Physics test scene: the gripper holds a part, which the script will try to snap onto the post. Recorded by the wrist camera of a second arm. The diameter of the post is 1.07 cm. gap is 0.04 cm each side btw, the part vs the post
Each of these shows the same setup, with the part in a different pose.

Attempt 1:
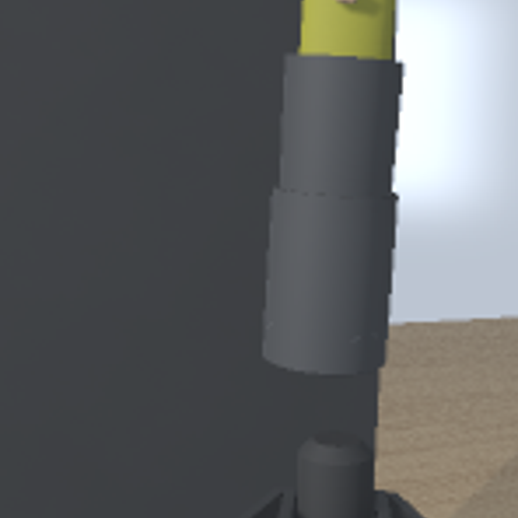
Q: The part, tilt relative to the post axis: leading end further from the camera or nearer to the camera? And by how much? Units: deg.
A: 0°
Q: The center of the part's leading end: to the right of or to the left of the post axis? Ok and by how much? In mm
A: 2 mm left
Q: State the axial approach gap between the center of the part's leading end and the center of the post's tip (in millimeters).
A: 11

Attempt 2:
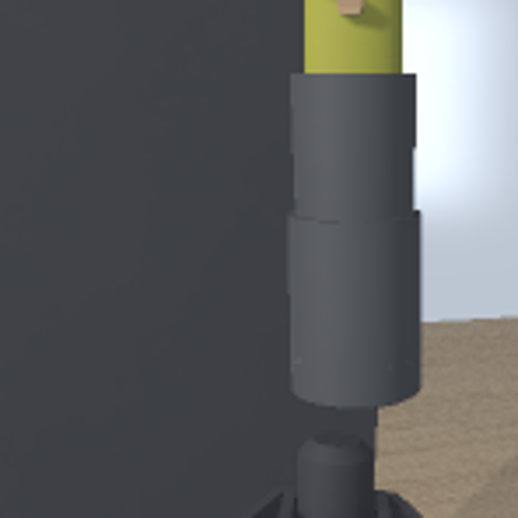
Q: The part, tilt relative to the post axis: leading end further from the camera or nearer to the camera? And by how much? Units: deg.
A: 2° further
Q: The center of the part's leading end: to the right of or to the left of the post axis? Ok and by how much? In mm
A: 2 mm right
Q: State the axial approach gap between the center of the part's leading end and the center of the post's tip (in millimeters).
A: 8

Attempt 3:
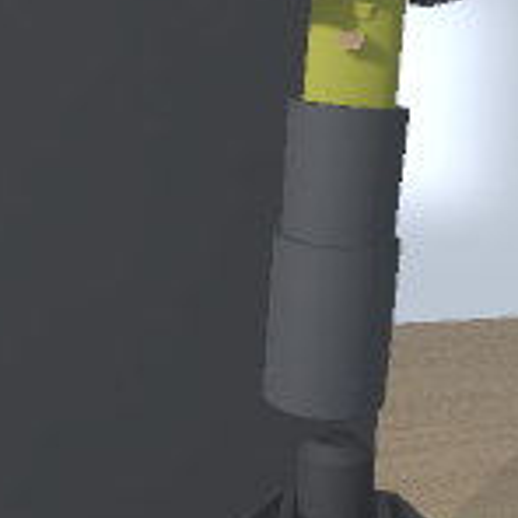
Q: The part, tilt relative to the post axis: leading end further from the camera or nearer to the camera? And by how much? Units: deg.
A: 5° further
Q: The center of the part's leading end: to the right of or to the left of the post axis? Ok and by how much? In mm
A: 2 mm left
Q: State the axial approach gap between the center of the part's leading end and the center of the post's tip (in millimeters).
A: 5

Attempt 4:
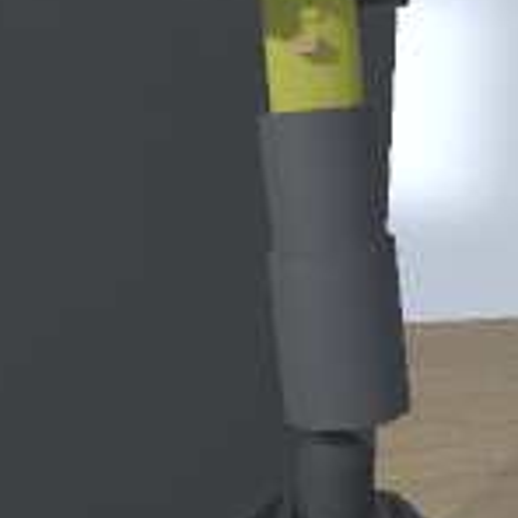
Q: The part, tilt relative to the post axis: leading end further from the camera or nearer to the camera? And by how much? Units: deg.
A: 0°
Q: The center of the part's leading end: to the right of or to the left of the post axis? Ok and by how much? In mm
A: 2 mm right
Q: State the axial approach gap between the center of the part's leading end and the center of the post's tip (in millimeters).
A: 4

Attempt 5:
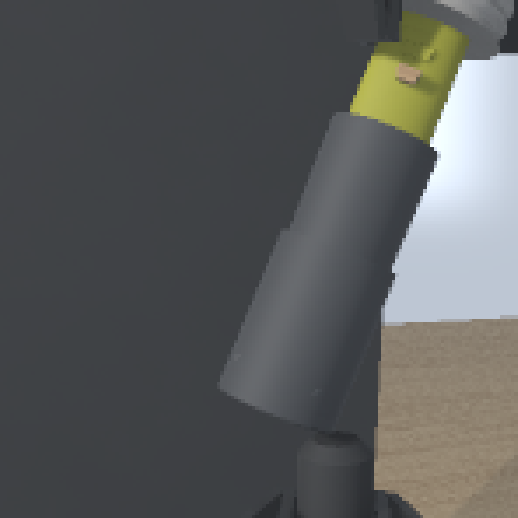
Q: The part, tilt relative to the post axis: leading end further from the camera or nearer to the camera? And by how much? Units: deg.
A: 13° nearer
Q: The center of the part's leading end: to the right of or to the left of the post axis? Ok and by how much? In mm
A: 9 mm left
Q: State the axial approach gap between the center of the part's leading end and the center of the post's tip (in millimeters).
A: 4
